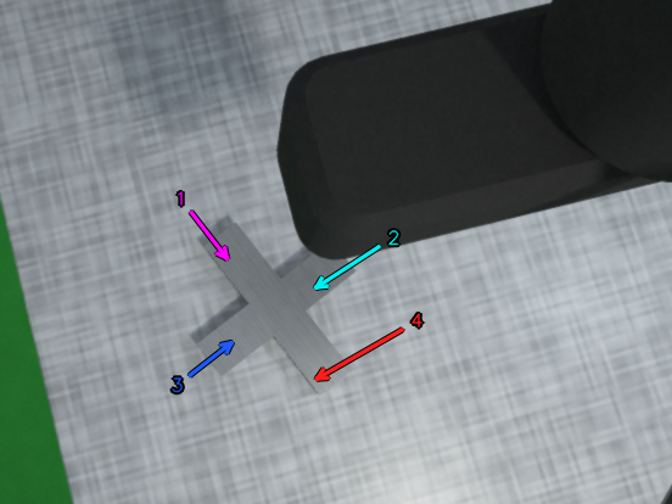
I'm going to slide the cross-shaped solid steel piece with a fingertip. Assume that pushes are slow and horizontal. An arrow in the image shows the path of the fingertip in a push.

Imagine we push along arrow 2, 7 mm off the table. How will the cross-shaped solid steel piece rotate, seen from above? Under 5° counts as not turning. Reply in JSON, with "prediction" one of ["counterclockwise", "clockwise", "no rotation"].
{"prediction": "no rotation"}
